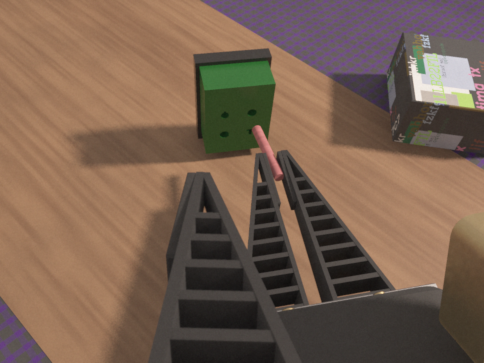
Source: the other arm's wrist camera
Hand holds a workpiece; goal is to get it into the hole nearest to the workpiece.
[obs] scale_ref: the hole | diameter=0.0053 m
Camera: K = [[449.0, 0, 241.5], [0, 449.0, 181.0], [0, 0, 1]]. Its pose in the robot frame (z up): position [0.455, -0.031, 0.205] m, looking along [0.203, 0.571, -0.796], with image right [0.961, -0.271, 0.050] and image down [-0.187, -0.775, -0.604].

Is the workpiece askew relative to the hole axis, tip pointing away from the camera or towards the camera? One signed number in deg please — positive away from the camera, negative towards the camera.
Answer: 4.3
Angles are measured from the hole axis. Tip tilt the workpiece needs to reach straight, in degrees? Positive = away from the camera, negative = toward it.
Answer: -4.3°
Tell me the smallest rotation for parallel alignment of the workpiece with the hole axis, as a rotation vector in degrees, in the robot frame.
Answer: [6, 0, -5]
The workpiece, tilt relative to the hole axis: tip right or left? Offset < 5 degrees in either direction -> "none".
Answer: Left
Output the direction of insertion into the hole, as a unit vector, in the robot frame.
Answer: [0.08, 1.00, 0.00]
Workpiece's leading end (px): (256, 129)
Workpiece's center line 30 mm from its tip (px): (274, 167)
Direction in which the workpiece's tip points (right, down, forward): [-0.28, -0.71, 0.65]
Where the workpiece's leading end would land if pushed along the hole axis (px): (251, 113)
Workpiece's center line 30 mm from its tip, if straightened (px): (269, 172)
